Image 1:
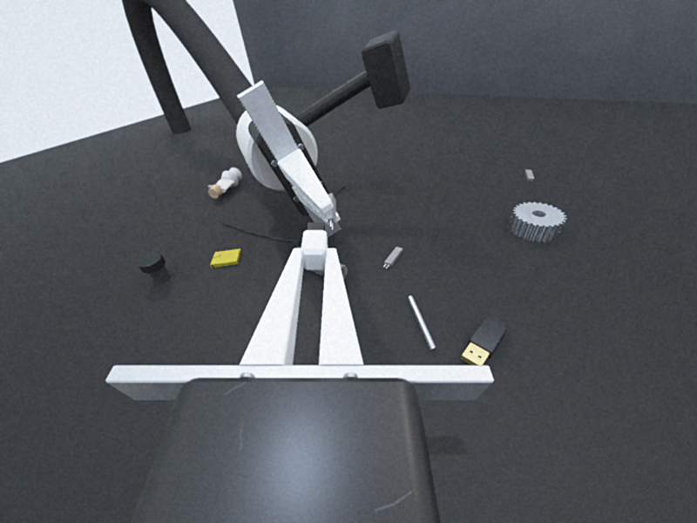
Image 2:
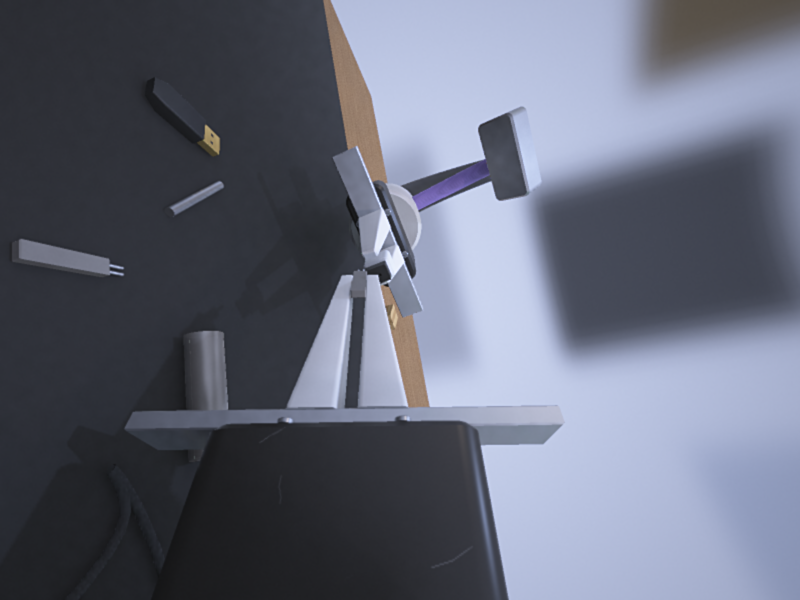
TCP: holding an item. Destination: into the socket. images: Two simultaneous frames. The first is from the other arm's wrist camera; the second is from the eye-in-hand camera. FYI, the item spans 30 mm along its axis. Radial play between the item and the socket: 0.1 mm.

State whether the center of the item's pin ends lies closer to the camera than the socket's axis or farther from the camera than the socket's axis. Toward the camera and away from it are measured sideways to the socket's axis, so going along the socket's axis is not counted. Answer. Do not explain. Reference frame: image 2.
Closer

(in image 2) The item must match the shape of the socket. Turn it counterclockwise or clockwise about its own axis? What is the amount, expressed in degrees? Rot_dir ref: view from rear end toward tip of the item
Unclear from this view: somewhere between 3 degrees clockwise and 33 degrees counterclockwise. A closer look or another angle would help.

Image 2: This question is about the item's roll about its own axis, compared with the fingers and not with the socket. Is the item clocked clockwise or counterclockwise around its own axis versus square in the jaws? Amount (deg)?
Unclear from this view: somewhere between 11 degrees clockwise and 25 degrees counterclockwise. A closer look or another angle would help.
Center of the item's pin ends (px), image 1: (331, 228)
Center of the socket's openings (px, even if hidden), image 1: (316, 230)
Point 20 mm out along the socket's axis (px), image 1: (318, 209)
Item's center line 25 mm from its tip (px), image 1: (331, 201)
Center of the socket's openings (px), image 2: (377, 275)
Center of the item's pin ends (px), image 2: (361, 270)
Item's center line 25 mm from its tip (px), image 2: (358, 289)
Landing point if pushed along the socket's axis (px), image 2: (362, 265)
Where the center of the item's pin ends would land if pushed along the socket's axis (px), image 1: (331, 237)

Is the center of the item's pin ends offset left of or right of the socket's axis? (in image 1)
Right

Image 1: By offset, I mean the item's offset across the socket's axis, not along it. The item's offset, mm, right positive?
8.4 mm
